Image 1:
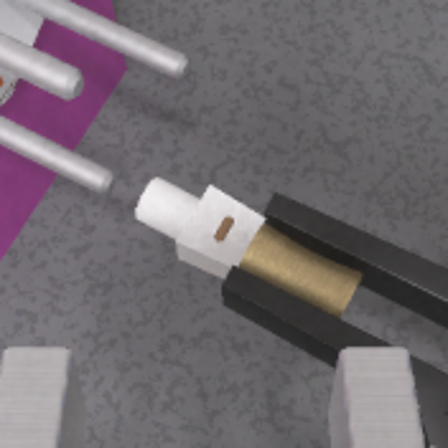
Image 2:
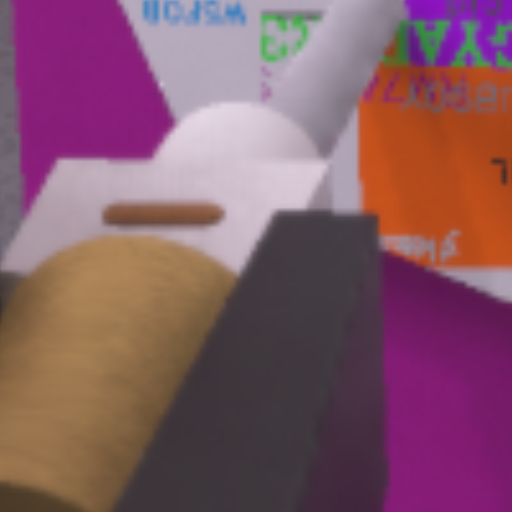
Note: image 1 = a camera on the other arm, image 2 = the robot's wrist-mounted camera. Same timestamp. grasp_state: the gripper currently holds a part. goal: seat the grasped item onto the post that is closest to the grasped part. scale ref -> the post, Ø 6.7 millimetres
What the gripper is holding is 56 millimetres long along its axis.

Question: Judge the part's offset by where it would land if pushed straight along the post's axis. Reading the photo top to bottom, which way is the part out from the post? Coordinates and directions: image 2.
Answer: Toward the top

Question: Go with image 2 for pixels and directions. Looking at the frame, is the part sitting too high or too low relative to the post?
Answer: Too high

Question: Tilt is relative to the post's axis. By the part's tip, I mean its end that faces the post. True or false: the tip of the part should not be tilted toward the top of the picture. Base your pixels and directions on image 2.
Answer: True
